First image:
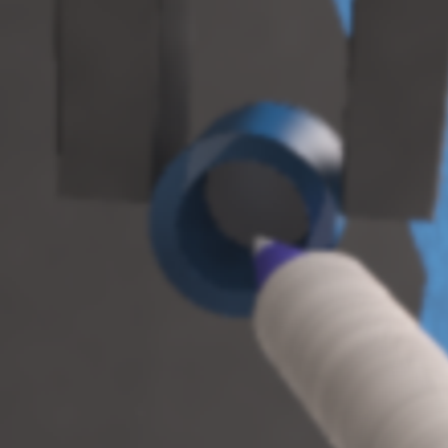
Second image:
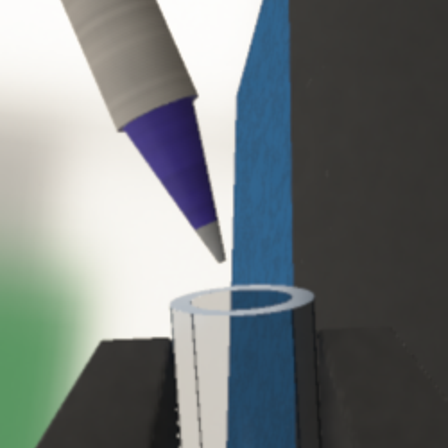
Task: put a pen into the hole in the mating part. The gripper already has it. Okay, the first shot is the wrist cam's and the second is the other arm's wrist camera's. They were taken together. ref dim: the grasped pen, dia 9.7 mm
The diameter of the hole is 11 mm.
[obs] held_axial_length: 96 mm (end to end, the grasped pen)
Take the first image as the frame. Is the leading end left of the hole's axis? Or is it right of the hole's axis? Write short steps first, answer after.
Leading end at (258, 243), hole at (242, 226)
Gap along the axis ≈ 4.0 mm
Pushed straight in, it lands at (263, 235)
Its miss has a component of 20.6 px right
Scale that way ≈ 12.14 px/mm
Offset = 20.6 / 12.14 = 1.7 mm
=> right
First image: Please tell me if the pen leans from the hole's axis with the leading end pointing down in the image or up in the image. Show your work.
Leading end at (258, 243)
30 mm back along its center line: (366, 373)
If it were straight, that would be at (218, 313)
The difference has a component of 66.5 px down in the image
At about 14.21 px/mm, that's 66.5 / 14.21 = 4.7 mm
Its tail end leans asin(4.7 / 30) = 9° that way, so its leading end points up in the image
=> up
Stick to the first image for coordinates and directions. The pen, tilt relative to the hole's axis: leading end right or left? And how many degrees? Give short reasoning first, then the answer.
Leading end at (258, 243)
30 mm back along its center line: (366, 373)
If it were straight, that would be at (218, 313)
The difference has a component of 144.6 px right
At about 14.52 px/mm, that's 144.6 / 14.52 = 10.0 mm
Its tail end leans asin(10.0 / 30) = 19° that way, so its leading end points left
=> left, 19°
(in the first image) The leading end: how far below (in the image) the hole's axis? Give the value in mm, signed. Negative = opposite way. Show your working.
Leading end at (258, 243), hole at (242, 226)
Gap along the axis ≈ 4.0 mm
Pushed straight in, it lands at (263, 235)
Its miss has a component of 9.2 px down in the image
Scale that way ≈ 12.01 px/mm
Offset = 9.2 / 12.01 = 0.8 mm
=> 0.8
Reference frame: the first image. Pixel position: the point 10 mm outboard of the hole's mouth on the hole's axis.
(229, 245)
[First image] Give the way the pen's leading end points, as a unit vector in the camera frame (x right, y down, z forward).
[-0.35, -0.36, 0.86]
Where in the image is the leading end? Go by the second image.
(222, 262)
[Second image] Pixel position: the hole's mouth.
(241, 299)
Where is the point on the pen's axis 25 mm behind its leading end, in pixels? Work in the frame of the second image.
(130, 50)
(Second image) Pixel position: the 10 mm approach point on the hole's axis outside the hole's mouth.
(235, 206)
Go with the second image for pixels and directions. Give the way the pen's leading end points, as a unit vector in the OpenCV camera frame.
[0.40, 0.92, -0.02]
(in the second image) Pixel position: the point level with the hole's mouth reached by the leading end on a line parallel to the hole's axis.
(225, 299)
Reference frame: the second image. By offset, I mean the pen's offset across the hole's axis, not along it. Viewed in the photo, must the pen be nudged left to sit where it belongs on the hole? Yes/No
No
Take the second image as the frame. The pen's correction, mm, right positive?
1.7 mm
